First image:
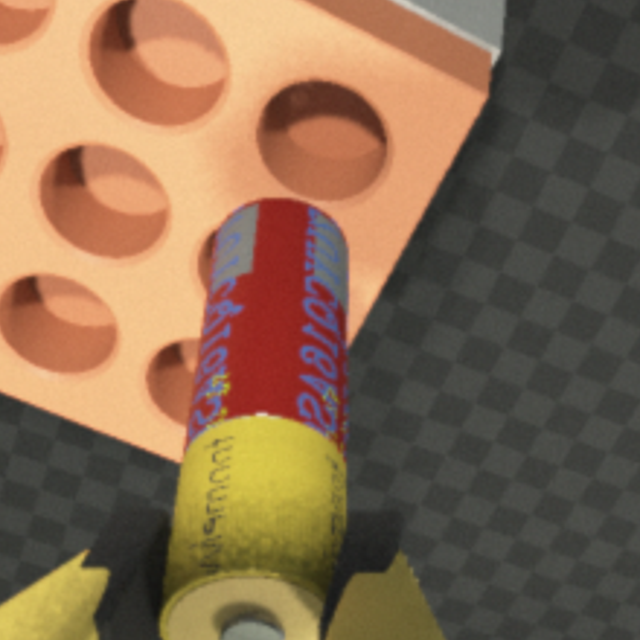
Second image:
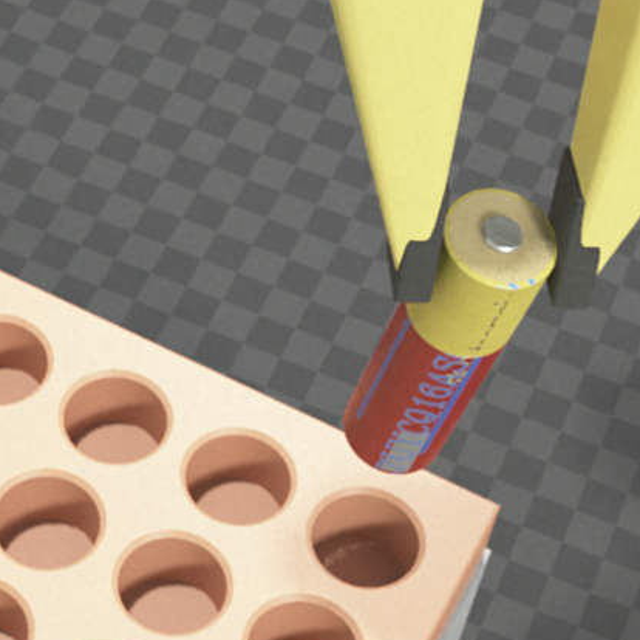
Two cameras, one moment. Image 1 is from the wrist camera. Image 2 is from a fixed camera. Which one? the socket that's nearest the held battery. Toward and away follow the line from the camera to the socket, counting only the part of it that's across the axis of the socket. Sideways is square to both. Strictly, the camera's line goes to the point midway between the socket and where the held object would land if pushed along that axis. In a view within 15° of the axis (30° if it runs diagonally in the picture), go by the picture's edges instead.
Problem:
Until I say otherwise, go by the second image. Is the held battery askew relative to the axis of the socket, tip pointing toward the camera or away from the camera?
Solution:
away

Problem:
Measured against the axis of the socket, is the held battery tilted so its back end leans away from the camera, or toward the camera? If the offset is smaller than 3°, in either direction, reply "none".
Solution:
toward

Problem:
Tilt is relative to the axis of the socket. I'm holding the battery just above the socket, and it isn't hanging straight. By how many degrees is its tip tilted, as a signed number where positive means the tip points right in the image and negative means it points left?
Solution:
-7.6°
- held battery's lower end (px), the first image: (281, 251)
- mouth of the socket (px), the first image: (320, 145)
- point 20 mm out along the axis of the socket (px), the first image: (301, 204)
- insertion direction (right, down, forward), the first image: [0.02, -0.60, 0.80]
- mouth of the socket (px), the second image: (365, 537)
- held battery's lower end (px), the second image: (391, 430)
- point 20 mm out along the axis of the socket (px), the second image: (380, 482)
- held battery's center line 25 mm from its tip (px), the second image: (430, 362)
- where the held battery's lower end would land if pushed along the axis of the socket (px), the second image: (365, 533)
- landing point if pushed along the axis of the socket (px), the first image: (319, 140)
